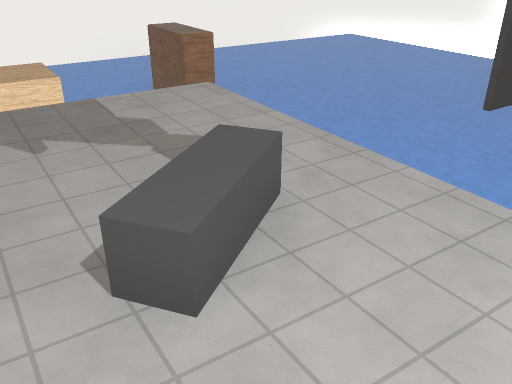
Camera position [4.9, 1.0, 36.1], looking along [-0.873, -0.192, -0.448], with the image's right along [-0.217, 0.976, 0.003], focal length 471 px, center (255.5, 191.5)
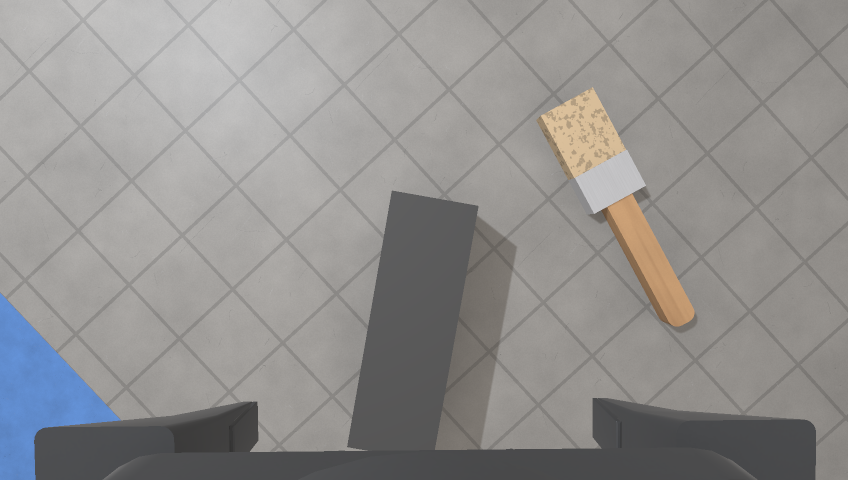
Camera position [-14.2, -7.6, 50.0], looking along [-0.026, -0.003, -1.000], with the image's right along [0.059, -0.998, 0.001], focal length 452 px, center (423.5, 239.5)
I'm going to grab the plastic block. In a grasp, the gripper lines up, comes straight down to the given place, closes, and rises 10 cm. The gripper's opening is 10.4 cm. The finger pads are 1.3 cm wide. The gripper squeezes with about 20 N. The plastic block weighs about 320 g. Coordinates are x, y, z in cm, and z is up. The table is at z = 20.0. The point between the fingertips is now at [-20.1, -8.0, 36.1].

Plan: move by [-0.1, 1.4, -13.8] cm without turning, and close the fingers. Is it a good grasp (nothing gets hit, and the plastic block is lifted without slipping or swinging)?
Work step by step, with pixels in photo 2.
Open fingertips: [317, 326] and [486, 324]
Their height above the table: 2.4 cm
Way in: clear.
The fingers overlap it by 2.5 cm from their tips.
Width at the pads: 5.2 cm
Once gripped, the pads press on it about 10° from head-on.
Weight: about 320 g
Center of mass: [413, 318], 0.5 cm horizontally from the middle of where it's gripped
The pads can hold that.
Answer: Yes
